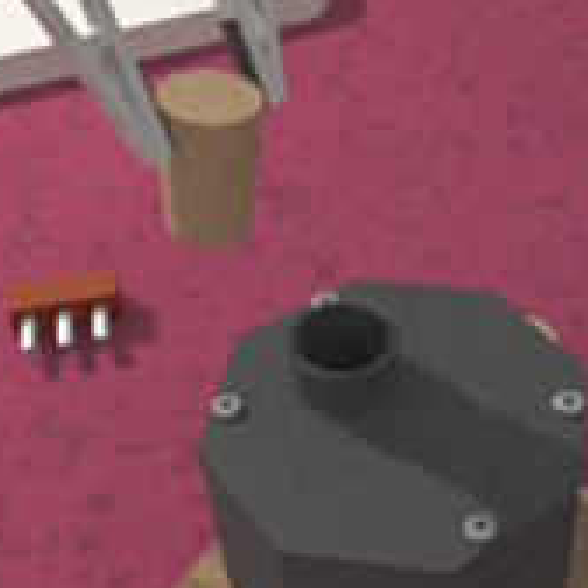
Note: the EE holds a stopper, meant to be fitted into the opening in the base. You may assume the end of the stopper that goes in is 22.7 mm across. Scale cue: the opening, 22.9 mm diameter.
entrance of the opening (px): (343, 337)
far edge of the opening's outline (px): (336, 305)
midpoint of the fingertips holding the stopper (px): (216, 129)
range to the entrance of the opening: 27.3 cm
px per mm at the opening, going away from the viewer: 2.9
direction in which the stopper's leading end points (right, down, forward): [-0.09, 0.72, 0.68]
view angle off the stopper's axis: 55°
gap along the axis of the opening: 16.4 mm
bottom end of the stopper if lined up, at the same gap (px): (338, 285)
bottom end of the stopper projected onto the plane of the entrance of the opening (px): (219, 273)

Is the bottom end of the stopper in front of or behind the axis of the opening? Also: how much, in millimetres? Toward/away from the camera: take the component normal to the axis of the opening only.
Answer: 28.7 mm behind

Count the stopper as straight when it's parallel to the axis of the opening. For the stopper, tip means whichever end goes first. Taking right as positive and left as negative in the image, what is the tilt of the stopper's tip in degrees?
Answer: -9°

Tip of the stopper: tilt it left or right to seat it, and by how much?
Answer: Right by 9°

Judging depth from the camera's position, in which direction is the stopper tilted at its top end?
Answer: Away from the camera's position
